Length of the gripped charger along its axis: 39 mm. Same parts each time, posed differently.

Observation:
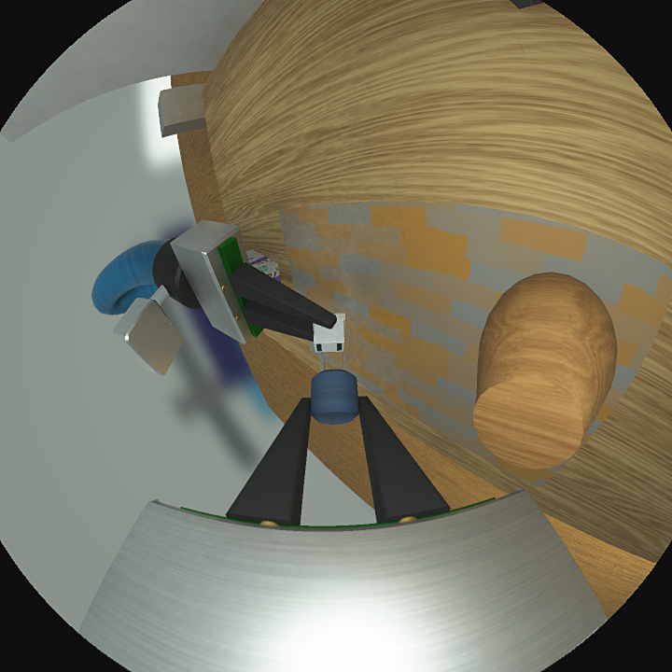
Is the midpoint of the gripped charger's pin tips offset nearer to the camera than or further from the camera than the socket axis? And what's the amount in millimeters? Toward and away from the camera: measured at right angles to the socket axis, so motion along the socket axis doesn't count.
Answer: 2 mm nearer
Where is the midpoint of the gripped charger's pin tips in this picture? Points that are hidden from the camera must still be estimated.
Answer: [333, 355]
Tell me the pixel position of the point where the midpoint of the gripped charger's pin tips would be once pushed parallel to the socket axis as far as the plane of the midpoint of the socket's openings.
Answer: [333, 345]
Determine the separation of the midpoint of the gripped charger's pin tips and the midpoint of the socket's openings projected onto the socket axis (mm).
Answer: 7

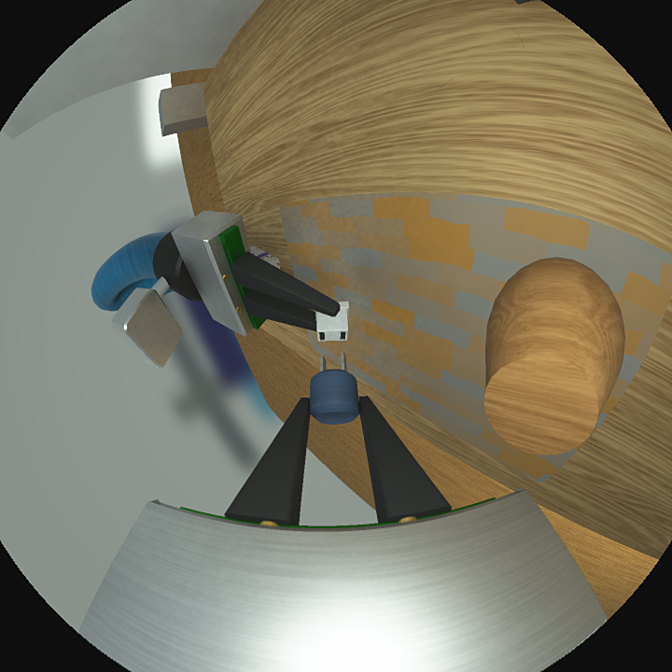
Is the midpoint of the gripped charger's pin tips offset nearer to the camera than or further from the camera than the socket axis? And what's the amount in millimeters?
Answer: 5 mm further
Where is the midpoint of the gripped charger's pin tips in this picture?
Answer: [333, 355]
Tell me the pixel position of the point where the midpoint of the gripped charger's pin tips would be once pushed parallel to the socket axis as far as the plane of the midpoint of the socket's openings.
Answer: [332, 340]
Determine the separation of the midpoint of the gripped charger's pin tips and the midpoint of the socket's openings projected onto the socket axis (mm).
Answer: 11

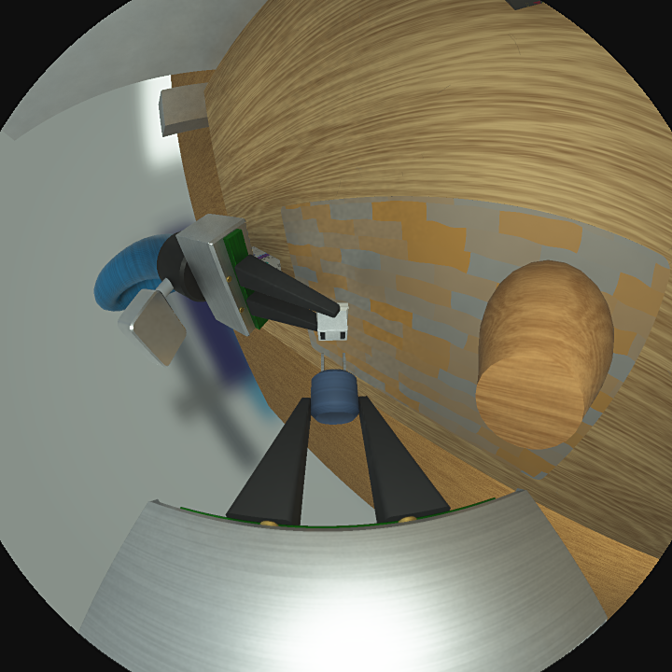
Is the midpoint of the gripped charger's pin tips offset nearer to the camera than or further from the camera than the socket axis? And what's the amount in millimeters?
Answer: 0 mm
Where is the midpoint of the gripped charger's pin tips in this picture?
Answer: [333, 355]
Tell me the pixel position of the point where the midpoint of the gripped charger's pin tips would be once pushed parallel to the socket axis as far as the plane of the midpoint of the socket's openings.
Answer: [332, 335]
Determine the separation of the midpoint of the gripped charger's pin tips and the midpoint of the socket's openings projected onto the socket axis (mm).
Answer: 15

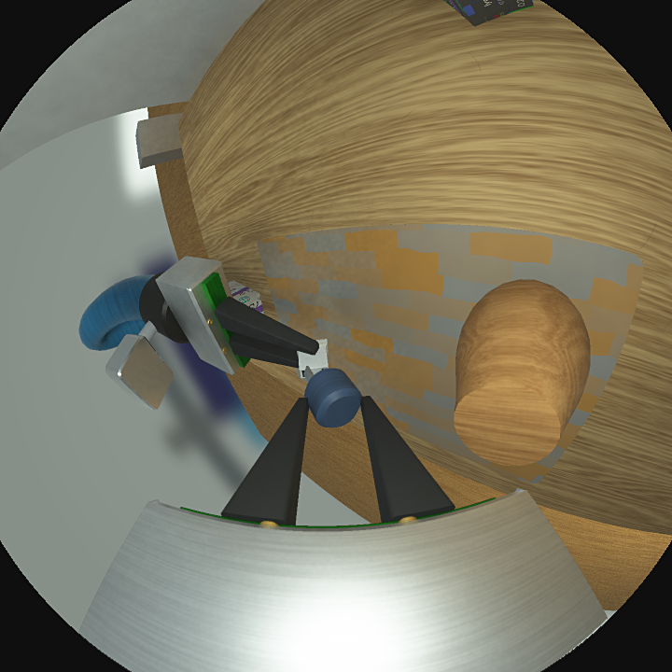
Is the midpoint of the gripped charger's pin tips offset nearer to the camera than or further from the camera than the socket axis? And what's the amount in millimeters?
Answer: 6 mm nearer
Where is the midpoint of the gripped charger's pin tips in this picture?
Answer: [314, 370]
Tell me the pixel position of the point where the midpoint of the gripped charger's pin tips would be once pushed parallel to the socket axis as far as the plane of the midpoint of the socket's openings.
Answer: [314, 367]
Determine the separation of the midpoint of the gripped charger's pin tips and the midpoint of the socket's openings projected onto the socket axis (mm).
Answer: 2

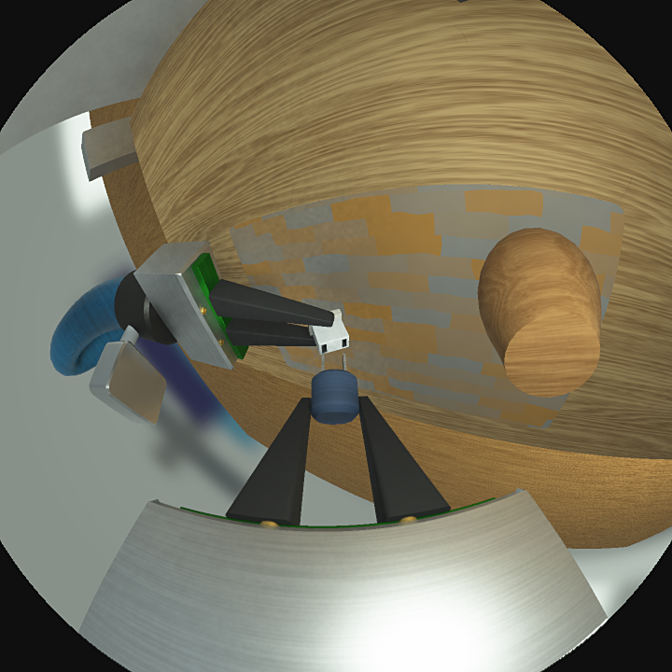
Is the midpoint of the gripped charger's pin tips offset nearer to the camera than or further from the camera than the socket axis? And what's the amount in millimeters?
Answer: 3 mm further
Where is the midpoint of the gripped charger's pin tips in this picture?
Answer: [333, 355]
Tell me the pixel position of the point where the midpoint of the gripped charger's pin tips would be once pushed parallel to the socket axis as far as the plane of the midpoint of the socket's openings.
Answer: [331, 350]
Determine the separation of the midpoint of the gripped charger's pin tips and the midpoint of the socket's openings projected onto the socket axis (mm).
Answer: 4

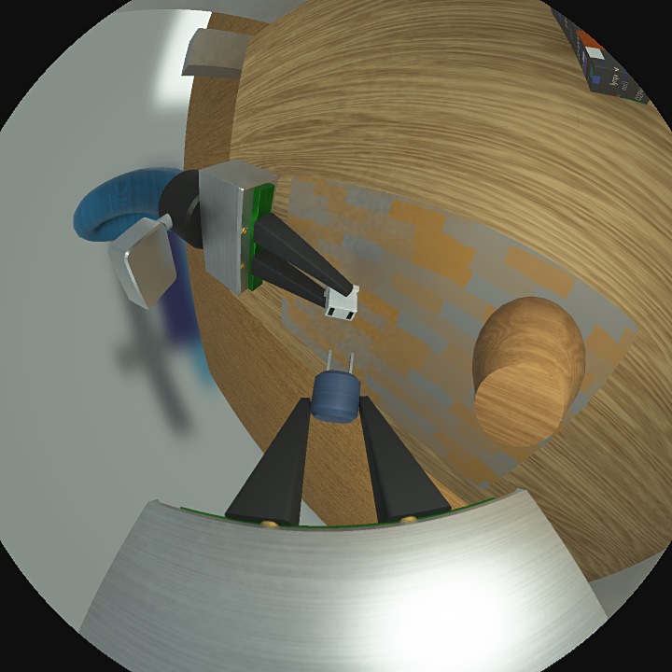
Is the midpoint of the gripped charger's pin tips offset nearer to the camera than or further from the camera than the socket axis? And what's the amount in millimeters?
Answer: 2 mm further
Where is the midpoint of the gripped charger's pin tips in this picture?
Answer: [341, 353]
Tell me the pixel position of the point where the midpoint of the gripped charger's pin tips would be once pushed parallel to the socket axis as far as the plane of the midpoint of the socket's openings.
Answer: [342, 315]
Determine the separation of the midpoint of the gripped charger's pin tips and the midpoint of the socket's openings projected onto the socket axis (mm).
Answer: 28

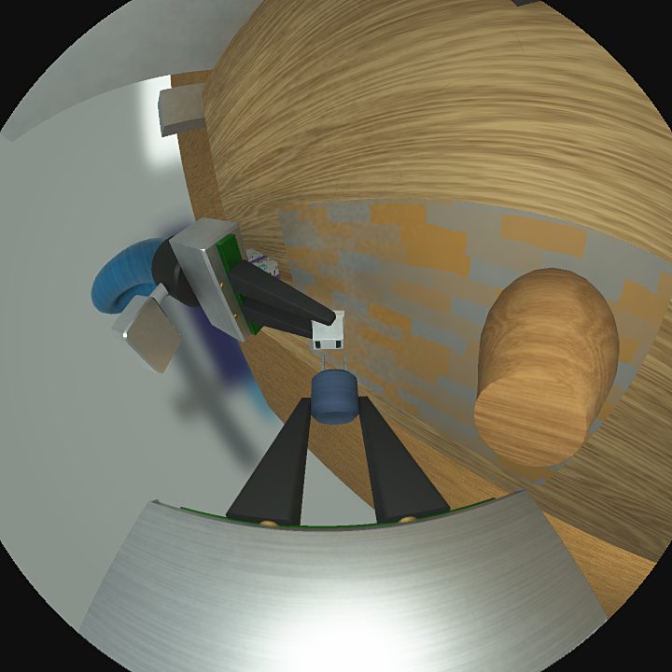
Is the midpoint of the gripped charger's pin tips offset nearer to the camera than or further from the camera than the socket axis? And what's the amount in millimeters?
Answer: 0 mm
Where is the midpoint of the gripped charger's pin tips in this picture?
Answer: [333, 355]
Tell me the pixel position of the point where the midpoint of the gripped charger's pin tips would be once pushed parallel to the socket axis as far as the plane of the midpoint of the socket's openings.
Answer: [333, 344]
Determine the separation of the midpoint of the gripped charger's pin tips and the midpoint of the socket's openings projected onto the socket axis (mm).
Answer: 8

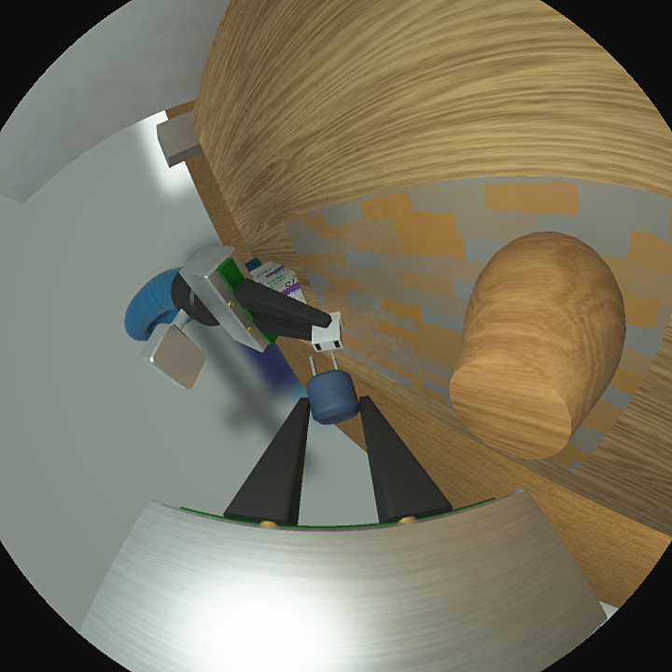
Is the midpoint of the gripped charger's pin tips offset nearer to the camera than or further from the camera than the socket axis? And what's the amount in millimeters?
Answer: 10 mm nearer
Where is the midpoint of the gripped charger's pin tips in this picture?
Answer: [321, 354]
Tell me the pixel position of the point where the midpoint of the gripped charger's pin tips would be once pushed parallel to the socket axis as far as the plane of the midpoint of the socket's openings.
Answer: [321, 336]
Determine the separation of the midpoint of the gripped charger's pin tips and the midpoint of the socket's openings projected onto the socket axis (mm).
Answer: 13
